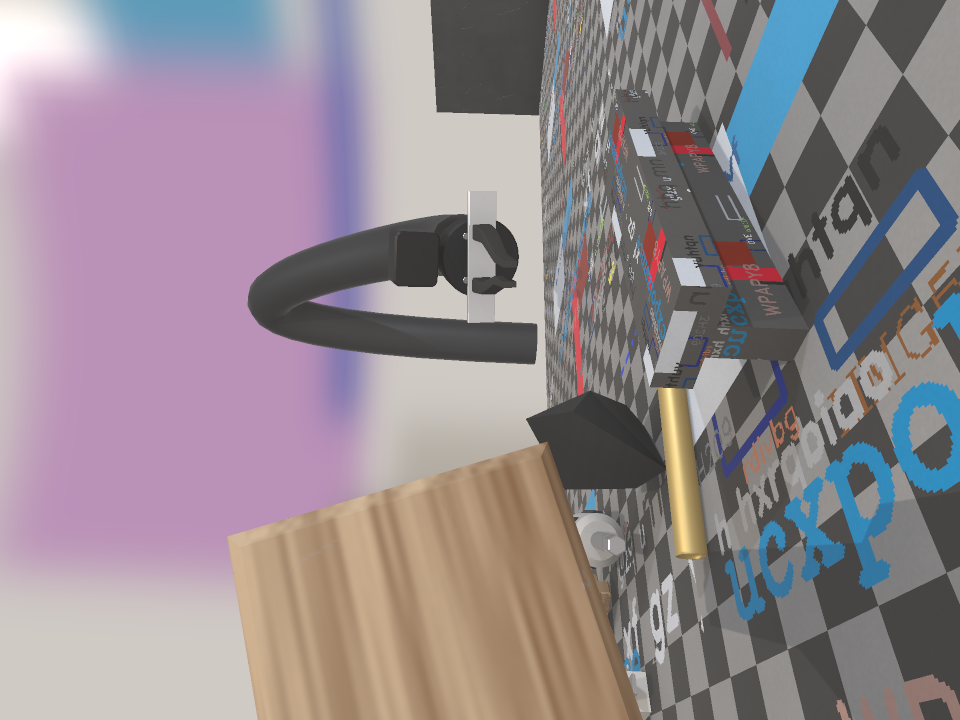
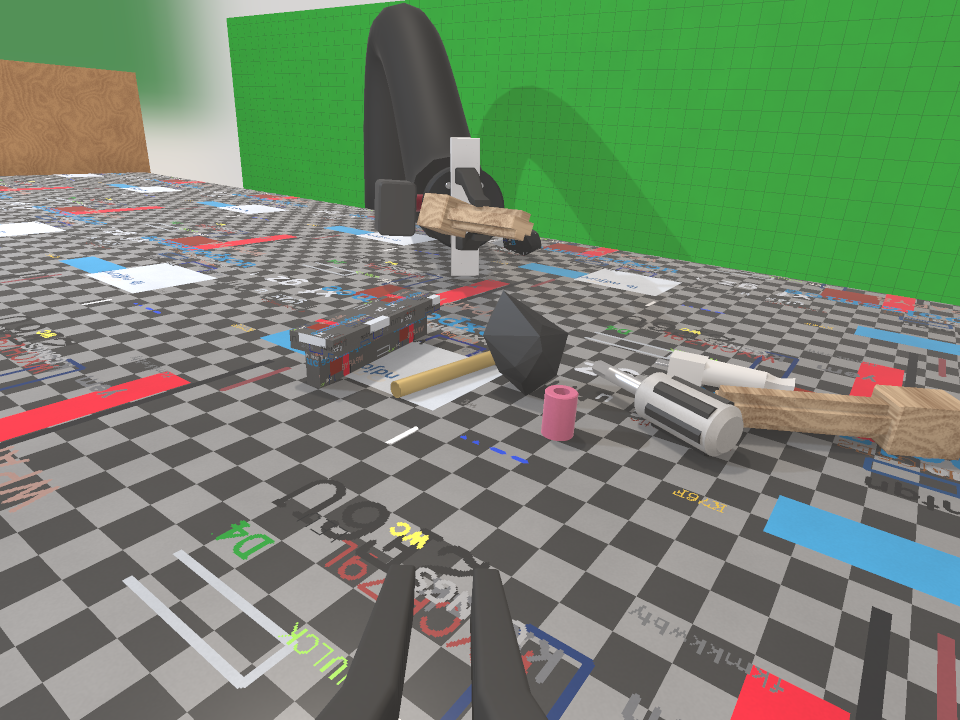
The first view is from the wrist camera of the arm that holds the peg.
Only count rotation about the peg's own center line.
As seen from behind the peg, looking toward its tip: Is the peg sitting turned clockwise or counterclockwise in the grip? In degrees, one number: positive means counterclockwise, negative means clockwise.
19.6

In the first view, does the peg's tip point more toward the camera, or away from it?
away

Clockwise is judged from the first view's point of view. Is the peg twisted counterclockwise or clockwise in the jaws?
counterclockwise

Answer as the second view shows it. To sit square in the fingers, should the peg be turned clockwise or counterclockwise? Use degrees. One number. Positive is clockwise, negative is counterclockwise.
-19.6

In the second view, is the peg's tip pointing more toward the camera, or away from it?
toward
